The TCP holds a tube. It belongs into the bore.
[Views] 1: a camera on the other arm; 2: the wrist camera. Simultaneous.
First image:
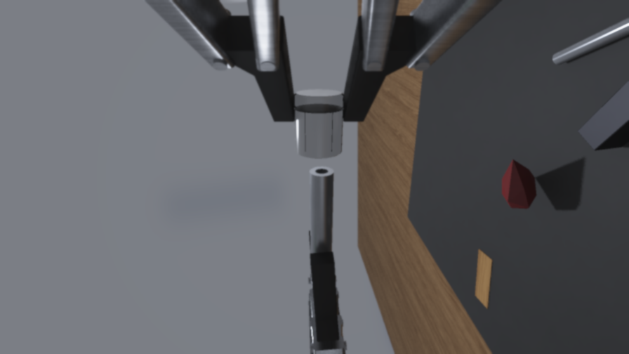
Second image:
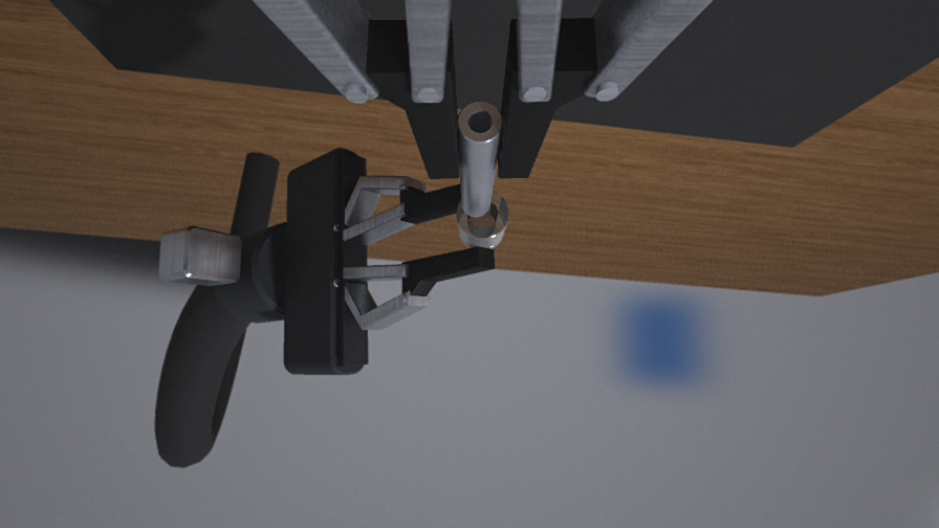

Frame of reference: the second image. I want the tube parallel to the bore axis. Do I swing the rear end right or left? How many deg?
0 degrees

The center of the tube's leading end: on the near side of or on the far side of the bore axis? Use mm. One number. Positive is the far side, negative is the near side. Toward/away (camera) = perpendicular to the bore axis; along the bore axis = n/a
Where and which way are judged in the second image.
1.3

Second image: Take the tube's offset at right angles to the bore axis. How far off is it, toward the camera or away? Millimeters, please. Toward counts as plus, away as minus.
-1.3 mm

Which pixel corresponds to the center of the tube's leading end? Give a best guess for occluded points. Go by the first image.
[321, 171]

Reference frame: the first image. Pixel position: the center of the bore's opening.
[318, 150]

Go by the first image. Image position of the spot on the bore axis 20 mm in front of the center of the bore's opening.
[318, 186]

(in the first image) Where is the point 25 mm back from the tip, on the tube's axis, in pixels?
[321, 213]

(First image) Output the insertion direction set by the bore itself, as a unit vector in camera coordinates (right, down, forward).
[0.00, -0.91, -0.41]

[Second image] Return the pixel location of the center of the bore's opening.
[482, 213]

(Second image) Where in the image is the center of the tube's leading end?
[475, 203]

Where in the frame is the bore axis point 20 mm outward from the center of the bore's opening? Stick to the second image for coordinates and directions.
[483, 199]

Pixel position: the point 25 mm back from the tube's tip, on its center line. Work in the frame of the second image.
[476, 182]

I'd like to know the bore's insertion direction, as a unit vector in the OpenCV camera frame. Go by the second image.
[0.01, 0.17, 0.99]

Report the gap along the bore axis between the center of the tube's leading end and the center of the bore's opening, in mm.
9.9

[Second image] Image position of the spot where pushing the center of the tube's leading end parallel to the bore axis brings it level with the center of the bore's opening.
[475, 210]

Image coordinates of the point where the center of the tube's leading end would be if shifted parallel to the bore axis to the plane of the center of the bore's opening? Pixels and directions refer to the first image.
[321, 152]
